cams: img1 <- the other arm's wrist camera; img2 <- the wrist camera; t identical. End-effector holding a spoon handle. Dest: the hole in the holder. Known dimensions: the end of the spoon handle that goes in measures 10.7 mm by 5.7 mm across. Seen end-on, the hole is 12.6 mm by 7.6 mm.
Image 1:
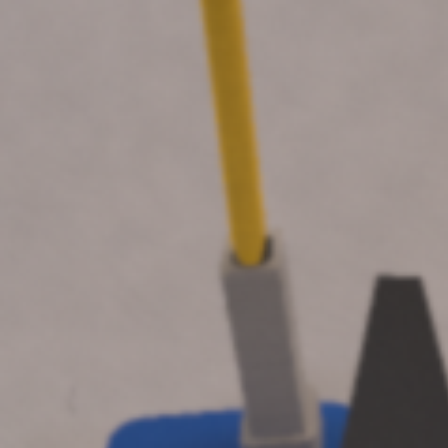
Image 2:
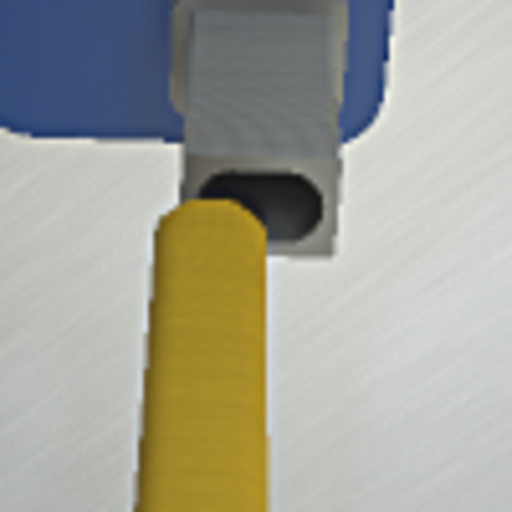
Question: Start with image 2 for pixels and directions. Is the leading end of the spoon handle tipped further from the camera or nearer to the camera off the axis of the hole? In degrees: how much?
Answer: 3 degrees nearer
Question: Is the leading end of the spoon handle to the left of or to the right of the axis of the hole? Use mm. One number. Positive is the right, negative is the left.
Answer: -5
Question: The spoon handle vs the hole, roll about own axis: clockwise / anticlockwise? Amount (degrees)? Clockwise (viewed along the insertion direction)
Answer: 2 degrees clockwise
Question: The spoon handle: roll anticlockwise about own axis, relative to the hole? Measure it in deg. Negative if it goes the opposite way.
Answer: -2
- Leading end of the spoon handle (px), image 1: (251,256)
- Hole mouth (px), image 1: (252,250)
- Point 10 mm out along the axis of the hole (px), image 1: (243,199)
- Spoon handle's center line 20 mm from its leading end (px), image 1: (238,148)
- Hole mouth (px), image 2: (259,207)
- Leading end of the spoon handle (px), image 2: (210,215)
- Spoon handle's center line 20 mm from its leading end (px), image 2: (207,327)
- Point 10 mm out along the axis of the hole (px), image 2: (259,256)
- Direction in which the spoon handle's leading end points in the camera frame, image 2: [0.03, -0.68, 0.73]
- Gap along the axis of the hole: 1 mm
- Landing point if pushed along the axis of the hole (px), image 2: (211,208)
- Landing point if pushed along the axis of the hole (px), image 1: (252,262)
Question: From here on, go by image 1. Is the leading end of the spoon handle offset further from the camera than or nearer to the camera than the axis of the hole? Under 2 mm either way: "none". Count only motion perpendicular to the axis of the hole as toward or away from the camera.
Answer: Nearer
